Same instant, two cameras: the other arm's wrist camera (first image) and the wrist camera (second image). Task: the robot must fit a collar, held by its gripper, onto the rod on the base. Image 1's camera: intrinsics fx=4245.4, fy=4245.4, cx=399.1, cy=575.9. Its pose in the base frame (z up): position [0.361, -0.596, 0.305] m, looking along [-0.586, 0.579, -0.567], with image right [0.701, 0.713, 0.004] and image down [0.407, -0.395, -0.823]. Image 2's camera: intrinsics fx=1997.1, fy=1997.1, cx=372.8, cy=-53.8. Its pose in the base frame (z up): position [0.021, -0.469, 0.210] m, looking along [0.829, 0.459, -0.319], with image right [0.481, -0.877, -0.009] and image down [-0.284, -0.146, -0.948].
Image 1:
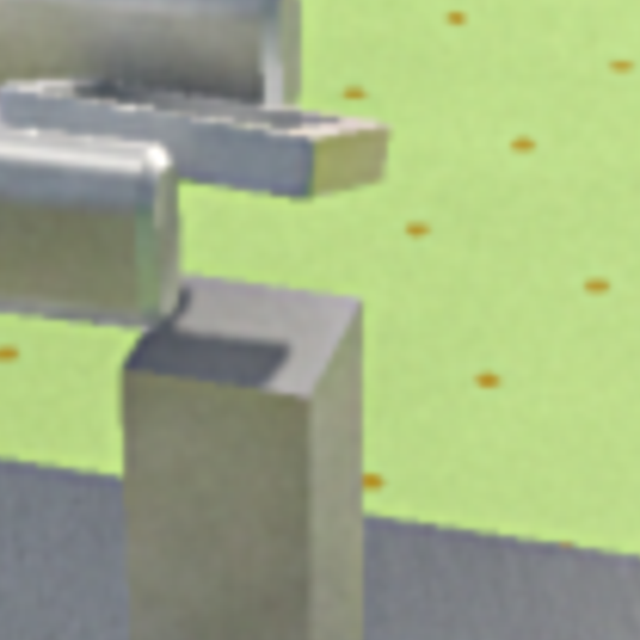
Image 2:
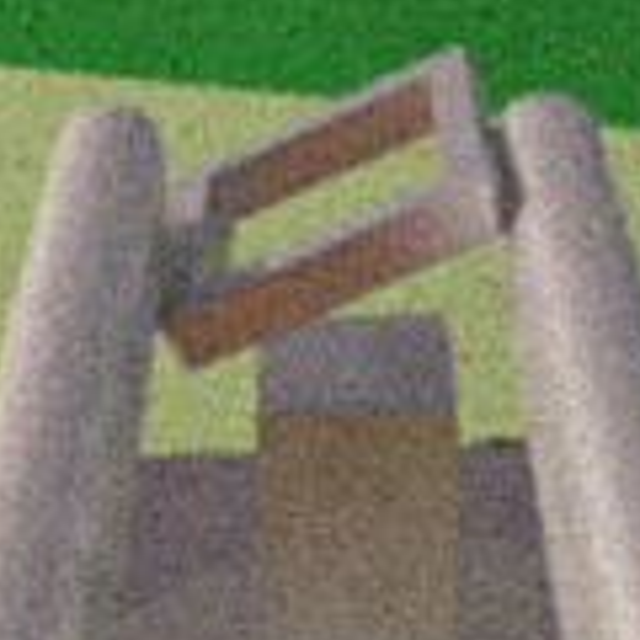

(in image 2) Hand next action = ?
Tilt the collar's top 25° right, pivoting on its leading end. Shift the collar 4.3 mm to the far side. Then slide it straight on.
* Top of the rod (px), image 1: (242, 332)
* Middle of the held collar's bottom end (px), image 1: (190, 166)
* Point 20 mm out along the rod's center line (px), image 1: (238, 112)
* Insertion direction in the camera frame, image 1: [0.00, 0.82, 0.57]
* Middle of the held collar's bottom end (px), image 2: (344, 226)
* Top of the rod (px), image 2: (355, 362)
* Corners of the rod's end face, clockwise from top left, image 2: (260, 316), (447, 312), (459, 412), (254, 417)
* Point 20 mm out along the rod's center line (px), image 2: (352, 133)
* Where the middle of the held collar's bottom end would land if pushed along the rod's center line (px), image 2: (347, 390)
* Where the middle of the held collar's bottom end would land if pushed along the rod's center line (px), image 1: (194, 321)
